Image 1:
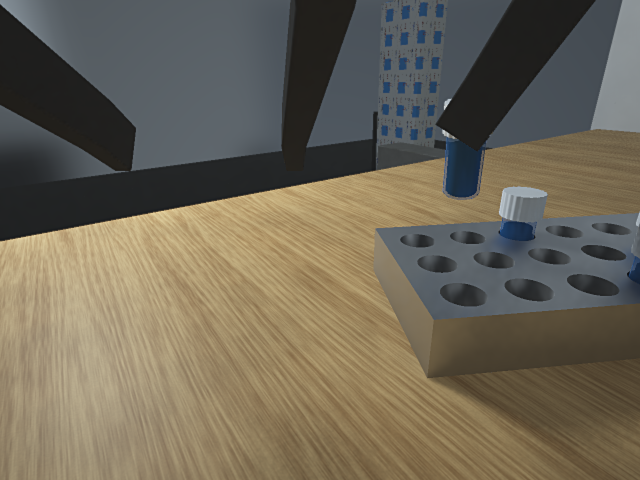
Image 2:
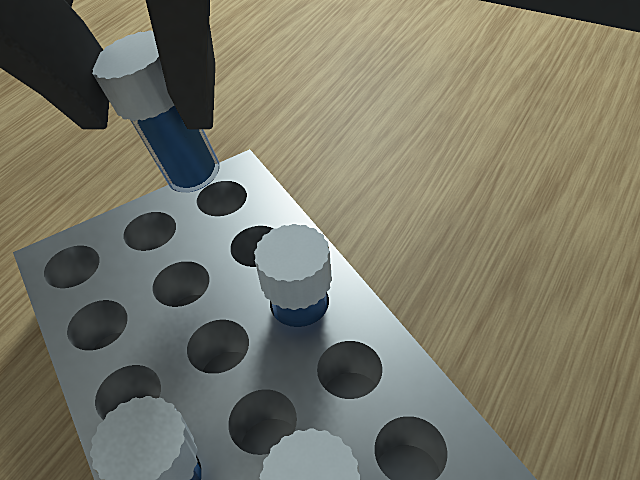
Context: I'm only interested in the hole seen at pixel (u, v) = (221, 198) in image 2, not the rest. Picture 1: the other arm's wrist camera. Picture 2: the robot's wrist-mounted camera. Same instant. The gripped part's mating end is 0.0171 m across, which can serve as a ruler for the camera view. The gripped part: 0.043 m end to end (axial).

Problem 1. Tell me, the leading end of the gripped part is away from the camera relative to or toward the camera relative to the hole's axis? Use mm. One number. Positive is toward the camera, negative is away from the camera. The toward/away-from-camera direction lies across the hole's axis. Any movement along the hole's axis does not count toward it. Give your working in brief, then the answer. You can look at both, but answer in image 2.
Image 2: tip at (194, 174), hole at (221, 198)
Image 1: tip at (460, 193), hole at (417, 240)
Let g be the gap along the axis, d the offset away from image 2's camera, and s the offset to the right in image 2
s ≈ -6.6 mm
In image 2 it looks 8.9 mm out along the axis: 0.73 g + 0.68 d + 0.01 s = 8.9
In image 1 it looks 18.4 mm across the axis (right is positive): -0.99 d - 0.11 s = 18.4
Solving: g = 28.9 mm, d = -17.9 mm
So: 17.9
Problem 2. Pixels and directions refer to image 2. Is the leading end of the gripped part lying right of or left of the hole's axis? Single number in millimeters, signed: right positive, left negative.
-6.6
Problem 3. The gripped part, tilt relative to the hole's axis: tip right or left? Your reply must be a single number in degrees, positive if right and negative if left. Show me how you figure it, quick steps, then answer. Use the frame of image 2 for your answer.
Tip at (194, 174)
30 mm back along its center line: (152, 95)
If it were straight, that would be at (170, 93)
The difference has a component of 18.7 px left
At about 3.73 px/mm, that's 18.7 / 3.73 = 5.0 mm
Its top leans asin(5.0 / 30) = 10° that way, so its tip points right
So: 10
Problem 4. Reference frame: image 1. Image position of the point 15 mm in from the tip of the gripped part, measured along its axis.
(463, 163)
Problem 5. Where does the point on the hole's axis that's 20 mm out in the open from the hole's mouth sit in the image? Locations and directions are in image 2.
(210, 156)
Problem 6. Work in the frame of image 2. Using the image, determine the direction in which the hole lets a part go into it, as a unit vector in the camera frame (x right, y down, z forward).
[0.06, 0.66, 0.75]
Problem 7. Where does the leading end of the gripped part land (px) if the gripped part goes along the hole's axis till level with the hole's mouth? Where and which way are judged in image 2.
(213, 236)
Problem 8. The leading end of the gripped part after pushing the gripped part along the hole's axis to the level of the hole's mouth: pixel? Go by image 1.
(453, 246)
